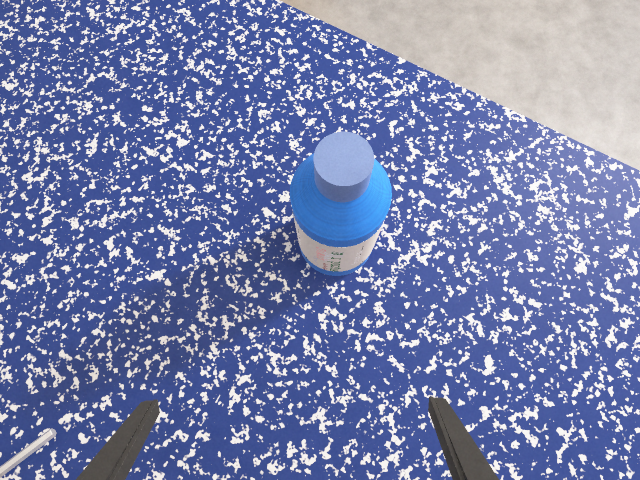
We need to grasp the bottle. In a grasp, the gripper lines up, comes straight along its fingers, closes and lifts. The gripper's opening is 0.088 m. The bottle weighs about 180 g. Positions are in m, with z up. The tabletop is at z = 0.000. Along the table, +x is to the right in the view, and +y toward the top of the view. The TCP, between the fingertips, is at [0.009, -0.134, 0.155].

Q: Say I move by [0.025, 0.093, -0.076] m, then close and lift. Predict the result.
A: It's held firmly, and lifts cleanly.
